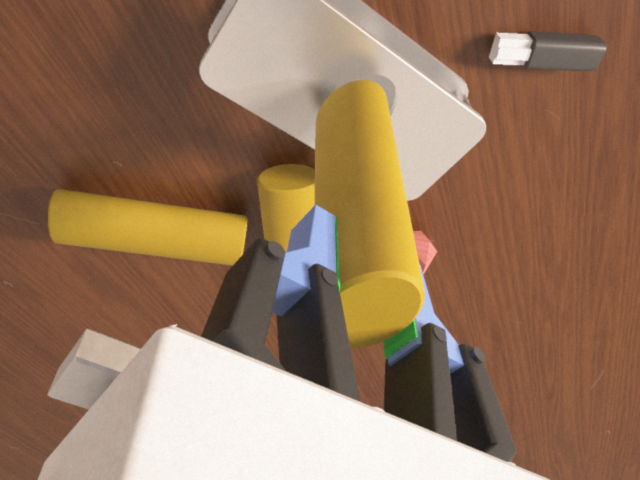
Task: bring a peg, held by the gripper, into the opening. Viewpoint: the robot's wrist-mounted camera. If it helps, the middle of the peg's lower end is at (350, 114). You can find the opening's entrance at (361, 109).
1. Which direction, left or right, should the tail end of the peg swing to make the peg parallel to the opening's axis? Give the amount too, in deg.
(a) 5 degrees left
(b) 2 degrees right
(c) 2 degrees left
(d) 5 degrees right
b

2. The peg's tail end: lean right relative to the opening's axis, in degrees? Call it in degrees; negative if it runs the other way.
-2

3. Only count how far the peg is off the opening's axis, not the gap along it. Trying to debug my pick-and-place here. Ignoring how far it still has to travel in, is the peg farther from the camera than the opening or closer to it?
Closer

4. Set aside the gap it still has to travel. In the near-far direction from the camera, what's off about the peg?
It's too near the camera.

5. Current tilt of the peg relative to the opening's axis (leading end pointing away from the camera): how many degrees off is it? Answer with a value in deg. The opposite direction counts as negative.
+2

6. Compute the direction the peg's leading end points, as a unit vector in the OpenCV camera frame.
[0.00, -0.67, 0.74]

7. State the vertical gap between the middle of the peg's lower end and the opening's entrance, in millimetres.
11

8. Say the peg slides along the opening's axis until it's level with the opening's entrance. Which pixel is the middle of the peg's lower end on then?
(348, 100)

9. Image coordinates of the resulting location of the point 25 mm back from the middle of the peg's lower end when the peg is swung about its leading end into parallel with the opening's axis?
(355, 150)

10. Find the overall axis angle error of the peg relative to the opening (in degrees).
3
